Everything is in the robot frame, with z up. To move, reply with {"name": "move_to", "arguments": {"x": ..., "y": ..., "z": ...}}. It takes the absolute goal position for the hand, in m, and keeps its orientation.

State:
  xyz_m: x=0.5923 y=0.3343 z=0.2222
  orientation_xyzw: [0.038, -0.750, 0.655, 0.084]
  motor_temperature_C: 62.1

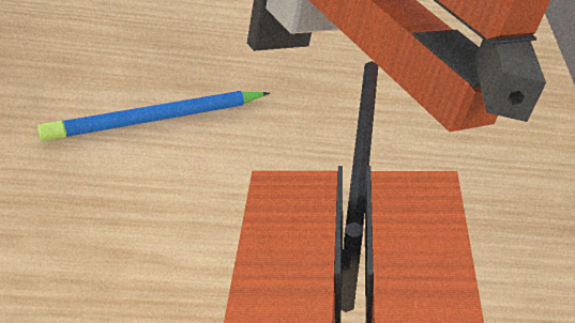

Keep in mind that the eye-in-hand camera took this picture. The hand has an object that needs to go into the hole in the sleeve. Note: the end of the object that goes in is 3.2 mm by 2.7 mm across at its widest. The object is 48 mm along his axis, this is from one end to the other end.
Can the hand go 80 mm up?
{"name": "move_to", "arguments": {"x": 0.5923, "y": 0.3343, "z": 0.3022}}

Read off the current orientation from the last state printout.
[0.038, -0.750, 0.655, 0.084]
